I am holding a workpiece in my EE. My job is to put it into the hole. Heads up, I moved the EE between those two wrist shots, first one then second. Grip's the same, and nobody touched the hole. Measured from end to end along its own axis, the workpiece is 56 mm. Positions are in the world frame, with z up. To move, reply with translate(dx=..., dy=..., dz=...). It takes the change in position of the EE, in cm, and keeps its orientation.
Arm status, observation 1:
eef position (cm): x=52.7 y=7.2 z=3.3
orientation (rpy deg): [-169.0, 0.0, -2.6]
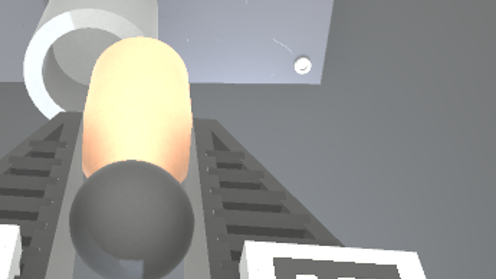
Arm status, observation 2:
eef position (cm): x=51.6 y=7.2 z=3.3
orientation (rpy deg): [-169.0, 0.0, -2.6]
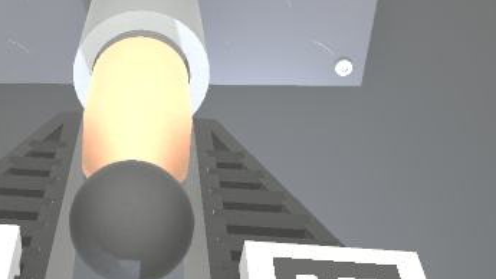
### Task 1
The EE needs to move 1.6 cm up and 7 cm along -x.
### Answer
translate(dx=-7.0, dy=0.0, dz=1.6)
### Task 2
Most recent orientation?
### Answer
[-169.0, 0.0, -2.6]
